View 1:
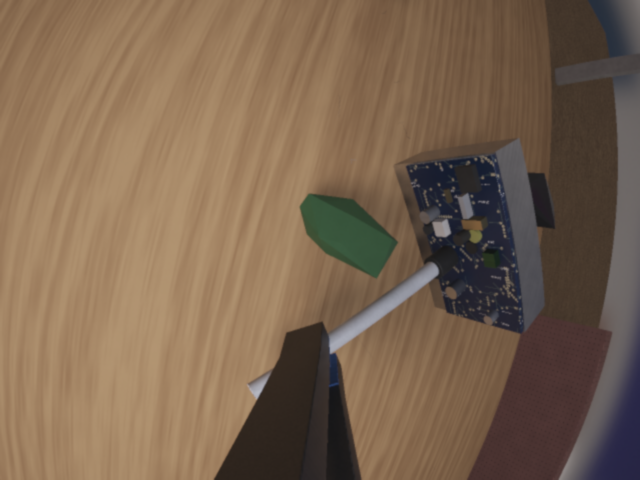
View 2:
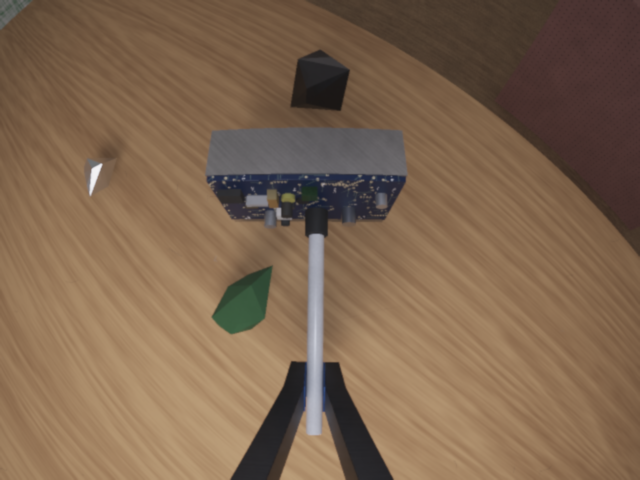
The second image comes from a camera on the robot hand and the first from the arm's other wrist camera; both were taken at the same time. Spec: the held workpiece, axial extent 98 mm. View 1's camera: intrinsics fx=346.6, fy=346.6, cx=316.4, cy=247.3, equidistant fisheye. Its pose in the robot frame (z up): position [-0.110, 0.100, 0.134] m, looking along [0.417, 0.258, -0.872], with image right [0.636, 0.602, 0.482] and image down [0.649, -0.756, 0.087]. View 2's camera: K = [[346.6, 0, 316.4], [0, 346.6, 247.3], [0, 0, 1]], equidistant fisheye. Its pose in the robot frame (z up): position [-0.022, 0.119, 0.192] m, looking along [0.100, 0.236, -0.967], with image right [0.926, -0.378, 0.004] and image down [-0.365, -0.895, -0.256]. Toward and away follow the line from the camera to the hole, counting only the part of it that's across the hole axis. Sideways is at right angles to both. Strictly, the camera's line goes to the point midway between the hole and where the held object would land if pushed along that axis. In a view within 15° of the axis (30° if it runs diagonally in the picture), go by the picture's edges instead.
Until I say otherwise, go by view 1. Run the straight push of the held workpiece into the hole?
Yes. It's lined up and straight, so guide it straight in.
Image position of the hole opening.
(432, 268)
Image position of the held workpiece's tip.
(432, 268)
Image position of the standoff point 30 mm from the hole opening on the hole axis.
(388, 302)
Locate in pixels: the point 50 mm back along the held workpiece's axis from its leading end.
(353, 326)
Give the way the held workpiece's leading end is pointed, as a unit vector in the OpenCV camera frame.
[0.80, -0.44, 0.40]
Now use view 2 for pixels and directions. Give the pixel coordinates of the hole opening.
(316, 235)
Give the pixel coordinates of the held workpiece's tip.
(316, 236)
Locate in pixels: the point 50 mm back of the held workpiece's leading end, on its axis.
(315, 336)
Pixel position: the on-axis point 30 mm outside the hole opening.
(316, 294)
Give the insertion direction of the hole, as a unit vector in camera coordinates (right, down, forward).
[0.00, -0.97, 0.26]
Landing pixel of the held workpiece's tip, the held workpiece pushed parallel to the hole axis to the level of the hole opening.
(316, 235)
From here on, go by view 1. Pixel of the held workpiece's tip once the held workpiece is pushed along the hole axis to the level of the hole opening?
(432, 268)
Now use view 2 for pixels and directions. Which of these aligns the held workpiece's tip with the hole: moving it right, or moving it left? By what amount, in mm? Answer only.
0.0 mm
